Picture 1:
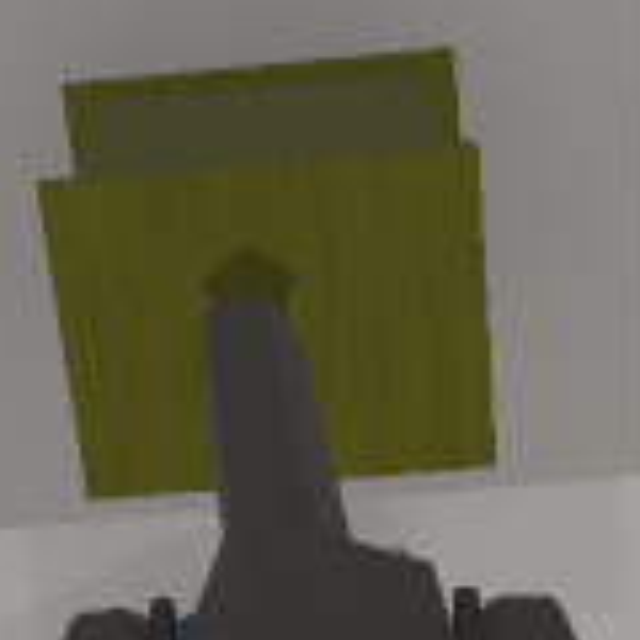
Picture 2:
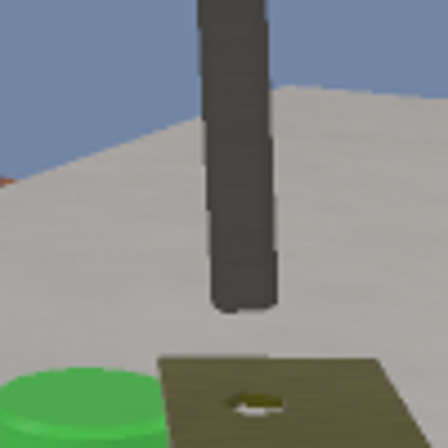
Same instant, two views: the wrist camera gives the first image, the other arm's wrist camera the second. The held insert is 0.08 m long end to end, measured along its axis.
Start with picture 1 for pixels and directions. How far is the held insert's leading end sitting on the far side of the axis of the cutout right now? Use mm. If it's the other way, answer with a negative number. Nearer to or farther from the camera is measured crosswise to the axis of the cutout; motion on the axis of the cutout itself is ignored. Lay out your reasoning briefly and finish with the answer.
Picture 1: tip at [246, 342], cutout at [249, 294]
Picture 2: tip at [244, 306], cutout at [256, 403]
Let g be the gap along the axis, d the offset away from picture 1's camera, and s the offset to the right in picture 1
s ≈ -0.2 mm
In picture 1 it looks 4.9 mm out along the axis: 0.44 g + 0.9 d = 4.9
In picture 2 it looks 15.2 mm out along the axis: 0.95 g + 0.32 s = 15.2
Solving: g = 16.1 mm, d = -2.4 mm
So: -2.4
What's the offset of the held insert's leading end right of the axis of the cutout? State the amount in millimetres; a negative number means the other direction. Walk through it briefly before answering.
Tip at [246, 342], cutout at [249, 294]
Gap along the axis ≈ 16.2 mm
Pushed straight in, it lands at [247, 272]
Its miss has a component of 2.3 px left
Scale that way ≈ 9.25 px/mm
Offset = 2.3 / 9.25 = 0.2 mm
So: -0.2
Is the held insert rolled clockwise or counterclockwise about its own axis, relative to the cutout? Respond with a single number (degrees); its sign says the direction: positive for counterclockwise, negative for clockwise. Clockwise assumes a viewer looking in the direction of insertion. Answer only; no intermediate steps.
-25
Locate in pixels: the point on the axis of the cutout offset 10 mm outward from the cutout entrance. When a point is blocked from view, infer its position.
[249, 336]
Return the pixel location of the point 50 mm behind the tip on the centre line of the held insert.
[291, 584]
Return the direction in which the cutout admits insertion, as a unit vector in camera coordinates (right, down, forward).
[0.00, -0.45, 0.89]
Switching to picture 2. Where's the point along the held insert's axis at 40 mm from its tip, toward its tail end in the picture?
[233, 48]
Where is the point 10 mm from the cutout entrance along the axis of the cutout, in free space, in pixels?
[259, 344]
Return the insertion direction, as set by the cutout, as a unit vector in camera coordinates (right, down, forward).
[-0.05, 0.95, 0.31]
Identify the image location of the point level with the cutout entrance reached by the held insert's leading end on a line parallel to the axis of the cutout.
[240, 403]
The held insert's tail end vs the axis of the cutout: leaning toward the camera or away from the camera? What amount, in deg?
away, 4°
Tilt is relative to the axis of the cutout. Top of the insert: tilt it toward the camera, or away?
Toward
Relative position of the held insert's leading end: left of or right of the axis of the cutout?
left
